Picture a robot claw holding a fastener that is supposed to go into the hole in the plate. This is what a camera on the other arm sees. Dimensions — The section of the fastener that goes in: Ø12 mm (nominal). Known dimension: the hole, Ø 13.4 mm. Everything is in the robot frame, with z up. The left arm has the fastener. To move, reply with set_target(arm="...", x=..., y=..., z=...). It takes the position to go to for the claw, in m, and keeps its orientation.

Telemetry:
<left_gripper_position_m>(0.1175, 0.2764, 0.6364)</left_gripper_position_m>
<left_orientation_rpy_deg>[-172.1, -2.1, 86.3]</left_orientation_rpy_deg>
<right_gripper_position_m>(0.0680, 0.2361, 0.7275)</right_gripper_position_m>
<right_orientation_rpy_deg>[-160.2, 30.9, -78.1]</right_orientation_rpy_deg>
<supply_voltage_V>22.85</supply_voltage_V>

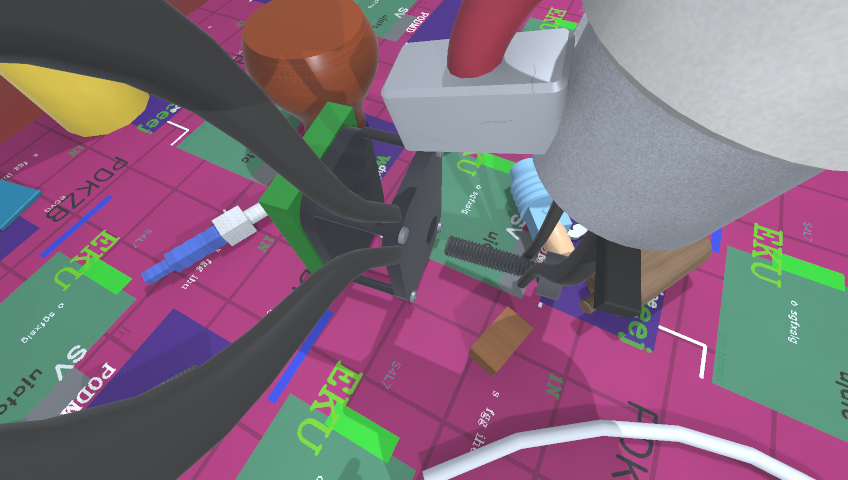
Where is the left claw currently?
(0.1175, 0.2764, 0.6364)
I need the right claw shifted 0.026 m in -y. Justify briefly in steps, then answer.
Now at (0.0680, 0.2361, 0.7275)
Move by (0.0000, -0.0260, 0.0000)
x: 0.0680 + 0.0000 = 0.0680
y: 0.2361 - 0.0260 = 0.2101
z: 0.7275 + 0.0000 = 0.7275
Final answer: set_target(arm="right", x=0.0680, y=0.2101, z=0.7275)
